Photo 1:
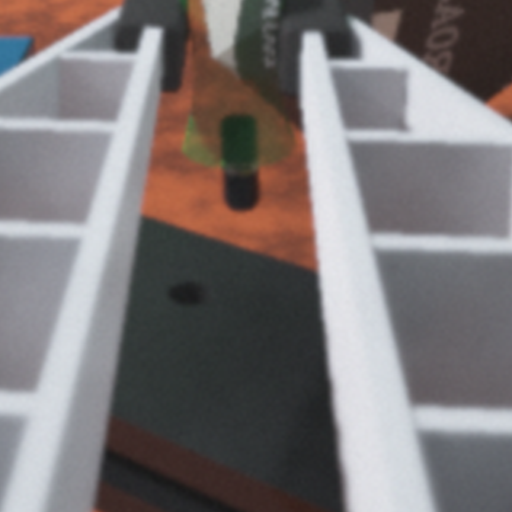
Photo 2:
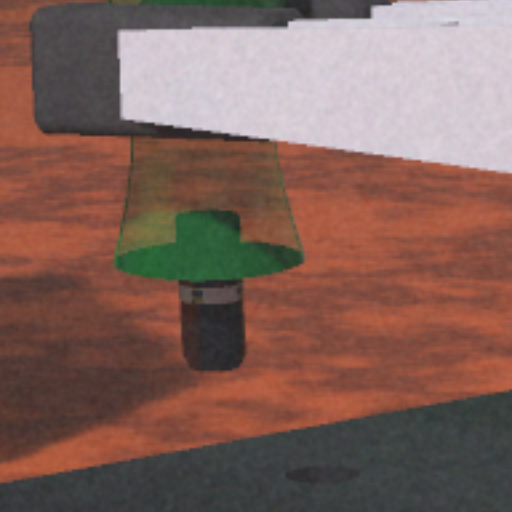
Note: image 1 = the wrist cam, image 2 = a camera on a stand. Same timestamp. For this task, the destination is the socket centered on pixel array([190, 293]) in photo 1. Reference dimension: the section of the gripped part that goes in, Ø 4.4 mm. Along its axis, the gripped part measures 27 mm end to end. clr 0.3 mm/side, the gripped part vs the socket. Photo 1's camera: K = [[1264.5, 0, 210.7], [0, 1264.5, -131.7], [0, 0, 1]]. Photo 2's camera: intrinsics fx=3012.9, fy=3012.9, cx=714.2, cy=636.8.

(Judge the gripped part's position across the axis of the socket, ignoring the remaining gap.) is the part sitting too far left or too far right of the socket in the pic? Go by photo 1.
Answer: too far right
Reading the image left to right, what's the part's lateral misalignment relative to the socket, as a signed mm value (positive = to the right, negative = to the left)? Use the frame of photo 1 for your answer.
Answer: +5.8 mm
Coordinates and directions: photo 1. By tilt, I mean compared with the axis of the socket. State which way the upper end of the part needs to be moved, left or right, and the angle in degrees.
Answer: Right, 2.6 degrees
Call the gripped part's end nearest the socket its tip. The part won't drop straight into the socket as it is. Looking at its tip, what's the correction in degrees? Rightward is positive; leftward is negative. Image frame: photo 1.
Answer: -2.6°
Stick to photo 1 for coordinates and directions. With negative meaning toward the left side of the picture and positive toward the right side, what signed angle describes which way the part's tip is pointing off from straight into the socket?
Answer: +2.6°
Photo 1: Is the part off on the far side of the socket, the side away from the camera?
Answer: Yes
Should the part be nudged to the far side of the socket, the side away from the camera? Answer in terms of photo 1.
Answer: No
